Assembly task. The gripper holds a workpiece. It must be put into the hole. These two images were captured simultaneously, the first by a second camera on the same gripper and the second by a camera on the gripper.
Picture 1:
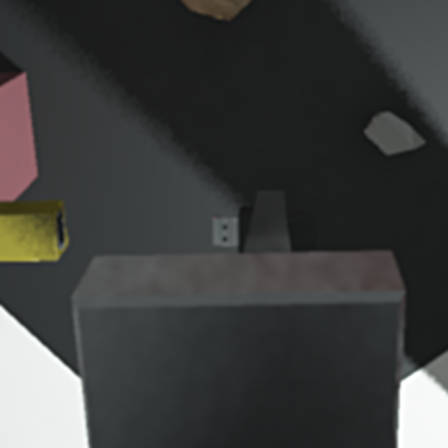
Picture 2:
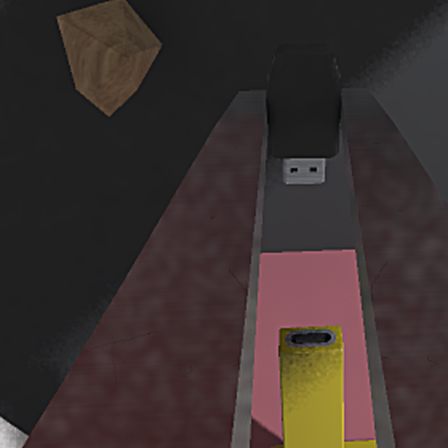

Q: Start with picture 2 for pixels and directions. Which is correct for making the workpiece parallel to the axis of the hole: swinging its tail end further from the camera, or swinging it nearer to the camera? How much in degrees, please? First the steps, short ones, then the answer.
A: If it were straight, the workpiece would be seen about 59° from end-on
It's seen about 56° from end-on
Its tail end leans 59 - 56 = 3° nearer to the camera, so its tip points further from the camera
=> 3° further
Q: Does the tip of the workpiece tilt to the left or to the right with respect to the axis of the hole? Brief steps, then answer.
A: Tip at [303, 180]
20 mm back along its center line: [304, 89]
If it were straight, that would be at [300, 86]
The difference has a component of 3.2 px to the right
At about 5.47 px/mm, that's 3.2 / 5.47 = 0.6 mm
Its tail end leans asin(0.6 / 20) = 2° that way, so its tip points to the left
=> left
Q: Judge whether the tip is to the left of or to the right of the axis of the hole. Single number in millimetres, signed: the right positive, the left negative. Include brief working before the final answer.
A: Tip at [303, 180], hole at [310, 338]
Gap along the axis ≈ 42.1 mm
Pushed straight in, it lands at [308, 348]
Its miss has a component of 2.7 px to the left
Scale that way ≈ 4.57 px/mm
Offset = 2.7 / 4.57 = 0.6 mm
=> -0.6
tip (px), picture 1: [213, 230]
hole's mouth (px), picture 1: [60, 229]
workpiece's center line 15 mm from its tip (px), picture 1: [268, 232]
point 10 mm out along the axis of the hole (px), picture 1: [97, 228]
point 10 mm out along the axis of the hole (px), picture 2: [309, 302]
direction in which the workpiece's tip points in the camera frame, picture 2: [-0.03, 0.89, 0.46]
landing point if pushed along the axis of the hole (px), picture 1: [56, 233]
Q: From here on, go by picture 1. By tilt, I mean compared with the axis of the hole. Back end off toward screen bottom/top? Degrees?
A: Toward screen bottom, 3°
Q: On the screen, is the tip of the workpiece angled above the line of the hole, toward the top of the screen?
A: Yes
